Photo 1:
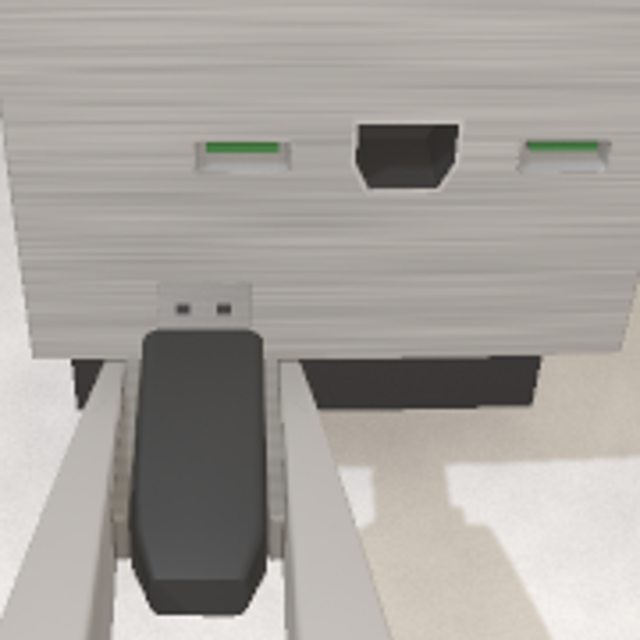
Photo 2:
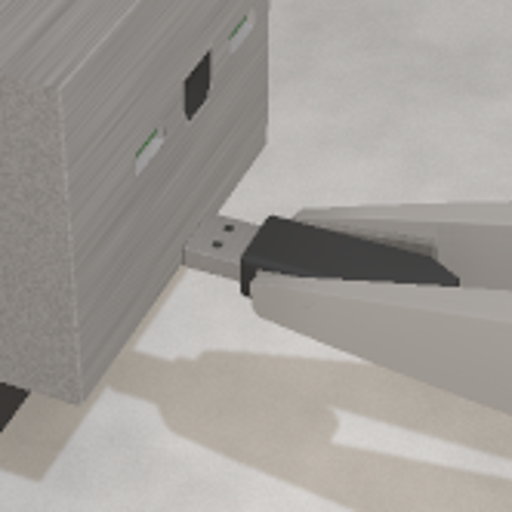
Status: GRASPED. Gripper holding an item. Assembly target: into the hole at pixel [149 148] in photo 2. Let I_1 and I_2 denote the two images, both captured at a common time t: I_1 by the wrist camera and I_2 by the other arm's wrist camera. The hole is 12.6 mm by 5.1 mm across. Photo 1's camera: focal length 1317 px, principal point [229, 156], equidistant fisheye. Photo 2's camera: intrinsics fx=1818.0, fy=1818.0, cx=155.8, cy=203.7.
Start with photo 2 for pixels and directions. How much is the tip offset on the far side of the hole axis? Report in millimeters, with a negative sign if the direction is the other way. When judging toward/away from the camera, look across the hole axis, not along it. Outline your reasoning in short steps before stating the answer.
Photo 2: tip at [195, 238], hole at [149, 148]
Photo 1: tip at [204, 293], hole at [242, 157]
Let g be the gap along the axis, d the offset away from photo 2's camera, and s the offset downward in photo 2
s ≈ 14.0 mm
In photo 2 it looks 12.3 mm out along the axis: 0.93 g + 0.36 d - 0.01 s = 12.3
In photo 1 it looks -5.3 mm across the axis (right is positive): 0.76 d - 0.66 s = -5.3
Solving: g = 11.4 mm, d = 5.2 mm
So: +5.2
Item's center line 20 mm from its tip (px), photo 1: [202, 401]
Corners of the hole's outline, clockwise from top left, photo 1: [194, 141], [290, 141], [289, 172], [195, 173]
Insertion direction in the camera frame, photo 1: [0.00, -0.58, 0.81]
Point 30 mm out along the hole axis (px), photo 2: [300, 186]
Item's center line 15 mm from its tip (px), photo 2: [269, 258]
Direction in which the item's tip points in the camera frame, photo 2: [-0.91, -0.24, 0.35]
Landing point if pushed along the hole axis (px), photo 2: [140, 223]
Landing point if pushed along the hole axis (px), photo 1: [205, 239]
